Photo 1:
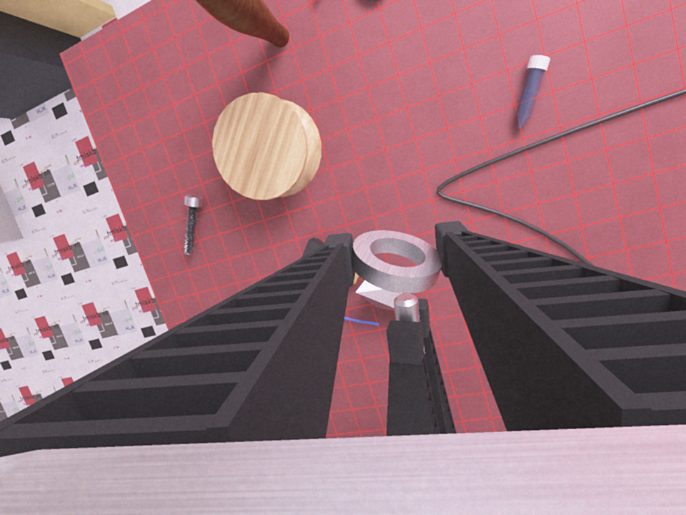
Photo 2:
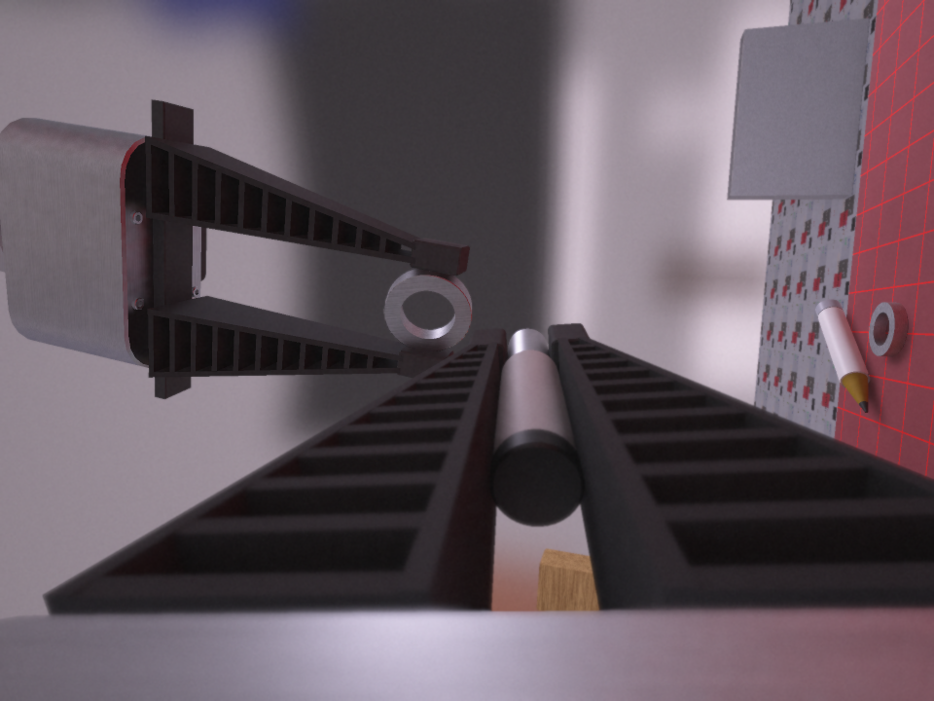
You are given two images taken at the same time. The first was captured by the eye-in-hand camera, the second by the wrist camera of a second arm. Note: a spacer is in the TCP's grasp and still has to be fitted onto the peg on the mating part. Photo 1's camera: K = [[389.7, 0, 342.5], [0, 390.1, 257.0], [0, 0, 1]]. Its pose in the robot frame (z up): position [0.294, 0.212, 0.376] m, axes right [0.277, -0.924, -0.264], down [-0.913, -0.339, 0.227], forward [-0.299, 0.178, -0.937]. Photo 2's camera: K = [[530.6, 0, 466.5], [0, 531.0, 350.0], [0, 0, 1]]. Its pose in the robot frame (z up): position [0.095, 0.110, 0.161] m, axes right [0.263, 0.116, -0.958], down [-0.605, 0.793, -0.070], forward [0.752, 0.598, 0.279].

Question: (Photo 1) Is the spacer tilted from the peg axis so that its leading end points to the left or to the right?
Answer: left
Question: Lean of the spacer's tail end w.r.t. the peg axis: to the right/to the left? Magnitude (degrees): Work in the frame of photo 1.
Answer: right, 16.9°
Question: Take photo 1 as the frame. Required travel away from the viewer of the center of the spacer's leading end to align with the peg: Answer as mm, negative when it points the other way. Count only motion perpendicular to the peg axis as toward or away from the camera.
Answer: 37.3
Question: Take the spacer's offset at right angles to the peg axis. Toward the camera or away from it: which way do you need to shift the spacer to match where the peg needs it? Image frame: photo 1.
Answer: Away
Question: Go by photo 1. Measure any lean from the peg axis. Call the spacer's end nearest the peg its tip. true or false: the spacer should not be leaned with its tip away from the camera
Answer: true
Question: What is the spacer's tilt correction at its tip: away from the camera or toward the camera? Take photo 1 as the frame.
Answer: The tip needs 6.5° toward the camera.
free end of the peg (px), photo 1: (405, 296)
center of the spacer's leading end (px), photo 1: (393, 267)
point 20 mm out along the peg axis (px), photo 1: (402, 260)
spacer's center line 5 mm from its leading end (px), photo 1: (396, 256)
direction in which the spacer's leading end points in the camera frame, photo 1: [-0.14, 0.85, 0.51]
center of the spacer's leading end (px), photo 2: (427, 315)
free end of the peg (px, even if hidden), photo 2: (527, 346)
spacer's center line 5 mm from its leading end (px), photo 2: (428, 309)
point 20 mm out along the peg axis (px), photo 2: (526, 331)
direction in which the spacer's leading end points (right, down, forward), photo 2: [-0.02, 0.55, -0.84]
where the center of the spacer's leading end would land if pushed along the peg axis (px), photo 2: (409, 337)
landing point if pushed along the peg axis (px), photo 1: (401, 342)
